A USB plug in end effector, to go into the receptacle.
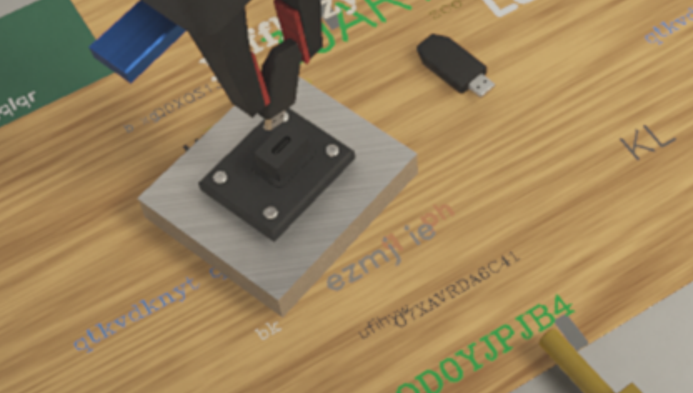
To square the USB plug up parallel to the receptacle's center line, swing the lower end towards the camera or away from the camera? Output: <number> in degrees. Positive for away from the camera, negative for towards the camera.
11.4
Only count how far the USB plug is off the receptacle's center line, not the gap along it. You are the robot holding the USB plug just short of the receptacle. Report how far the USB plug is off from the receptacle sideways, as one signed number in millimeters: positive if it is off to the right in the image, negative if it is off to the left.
-0.9 mm
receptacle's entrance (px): (281, 145)
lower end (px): (274, 124)
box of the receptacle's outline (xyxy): [271, 136, 291, 154]
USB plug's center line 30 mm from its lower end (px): (282, 53)
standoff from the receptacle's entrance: 12.0 mm
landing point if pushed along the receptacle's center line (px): (278, 144)
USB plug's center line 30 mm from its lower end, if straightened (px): (262, 68)
